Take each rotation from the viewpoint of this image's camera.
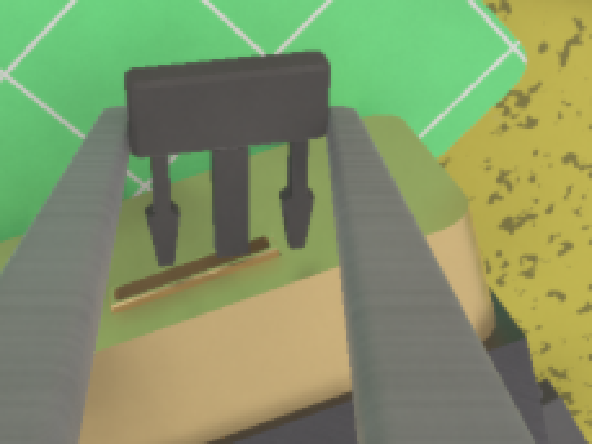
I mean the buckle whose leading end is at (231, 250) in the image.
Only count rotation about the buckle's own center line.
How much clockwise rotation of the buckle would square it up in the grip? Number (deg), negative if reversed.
11

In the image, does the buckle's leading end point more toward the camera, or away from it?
Away
